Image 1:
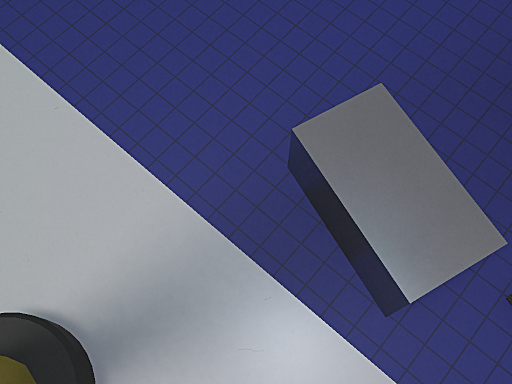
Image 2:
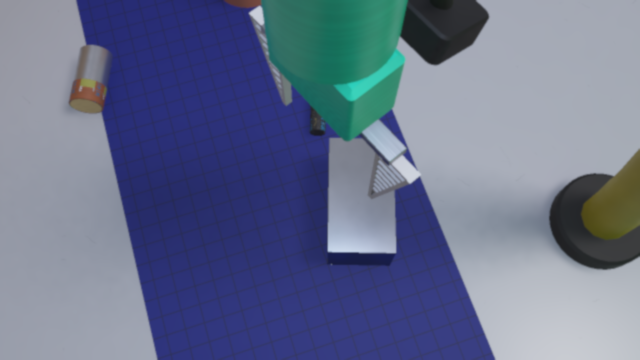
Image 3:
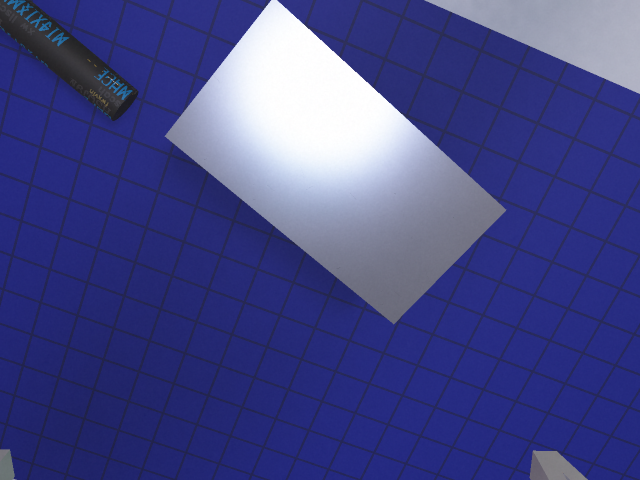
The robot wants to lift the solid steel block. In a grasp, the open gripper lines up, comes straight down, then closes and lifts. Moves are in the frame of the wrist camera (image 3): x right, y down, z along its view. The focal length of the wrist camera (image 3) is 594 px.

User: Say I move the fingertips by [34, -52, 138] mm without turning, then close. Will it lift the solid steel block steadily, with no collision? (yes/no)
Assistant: no
